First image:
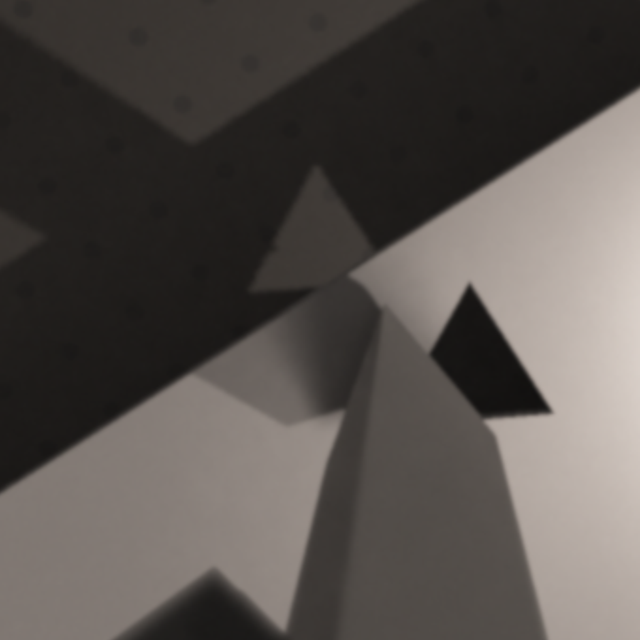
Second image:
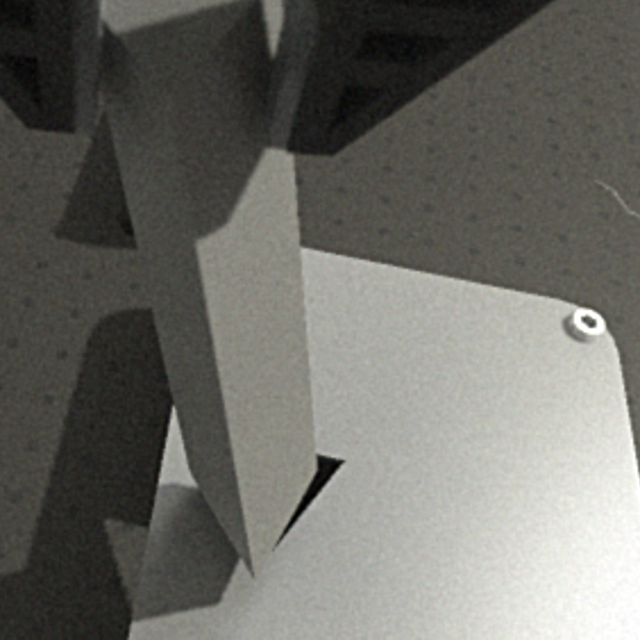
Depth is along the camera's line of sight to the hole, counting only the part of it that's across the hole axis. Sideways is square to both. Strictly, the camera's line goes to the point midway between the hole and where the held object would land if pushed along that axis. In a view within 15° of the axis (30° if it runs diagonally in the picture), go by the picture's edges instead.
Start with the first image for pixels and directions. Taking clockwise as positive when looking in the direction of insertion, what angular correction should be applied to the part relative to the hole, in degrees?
8°

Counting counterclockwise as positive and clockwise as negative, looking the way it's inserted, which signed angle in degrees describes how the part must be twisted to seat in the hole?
-8°

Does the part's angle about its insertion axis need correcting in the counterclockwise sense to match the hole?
No.

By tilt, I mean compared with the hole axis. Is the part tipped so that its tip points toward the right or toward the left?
Its tip points toward the right.

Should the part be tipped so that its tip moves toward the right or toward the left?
Its tip should move toward the left.

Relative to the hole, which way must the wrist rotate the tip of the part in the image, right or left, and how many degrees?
Left, 4 degrees

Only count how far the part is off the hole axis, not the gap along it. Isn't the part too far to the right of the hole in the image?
No

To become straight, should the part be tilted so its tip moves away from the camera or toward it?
It should be tilted so its tip moves toward the camera.

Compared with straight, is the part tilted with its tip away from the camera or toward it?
It's tilted with its tip away from the camera.

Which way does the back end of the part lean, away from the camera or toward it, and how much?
Toward the camera, 13 degrees.
